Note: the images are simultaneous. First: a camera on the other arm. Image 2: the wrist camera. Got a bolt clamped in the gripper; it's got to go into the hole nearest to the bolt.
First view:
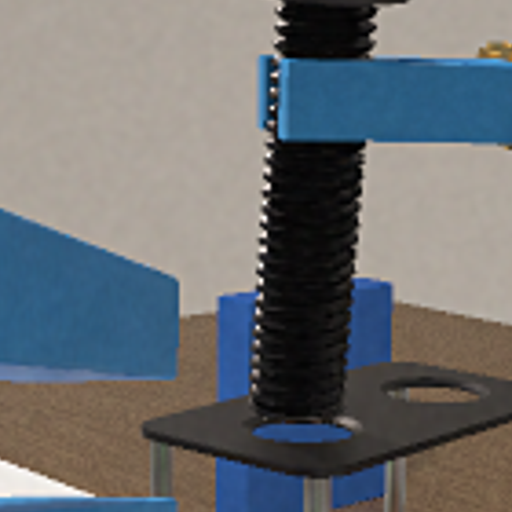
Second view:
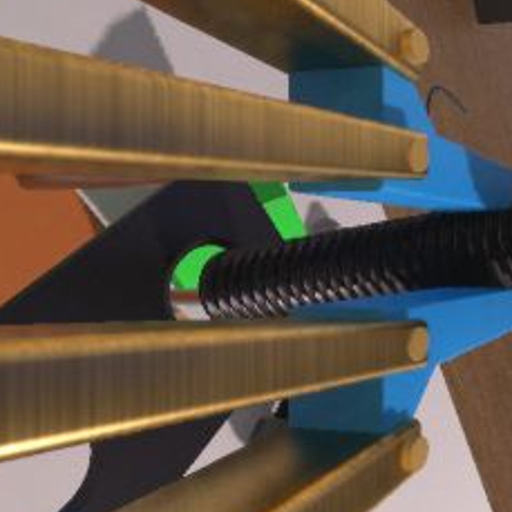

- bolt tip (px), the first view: (295, 407)
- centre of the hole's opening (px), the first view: (302, 426)
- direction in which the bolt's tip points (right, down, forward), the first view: [-0.10, 0.92, 0.38]
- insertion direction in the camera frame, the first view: [-0.04, 0.97, 0.25]
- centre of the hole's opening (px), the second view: (214, 290)
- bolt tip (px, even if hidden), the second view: (234, 290)
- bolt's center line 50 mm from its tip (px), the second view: (425, 259)
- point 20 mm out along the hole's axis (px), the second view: (289, 291)
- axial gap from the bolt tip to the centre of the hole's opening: 3.9 mm
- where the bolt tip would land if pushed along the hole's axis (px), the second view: (220, 289)
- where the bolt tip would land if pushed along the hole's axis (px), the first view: (295, 426)
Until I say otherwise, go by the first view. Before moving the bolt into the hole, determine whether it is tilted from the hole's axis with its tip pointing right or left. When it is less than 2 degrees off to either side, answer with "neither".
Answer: left
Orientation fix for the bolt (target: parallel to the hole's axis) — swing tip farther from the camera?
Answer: no
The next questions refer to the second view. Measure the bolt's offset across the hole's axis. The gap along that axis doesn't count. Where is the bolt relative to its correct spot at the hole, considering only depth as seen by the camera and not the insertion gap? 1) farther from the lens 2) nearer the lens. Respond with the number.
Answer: 1
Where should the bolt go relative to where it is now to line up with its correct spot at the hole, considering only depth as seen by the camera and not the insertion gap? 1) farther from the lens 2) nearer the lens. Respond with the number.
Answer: 2
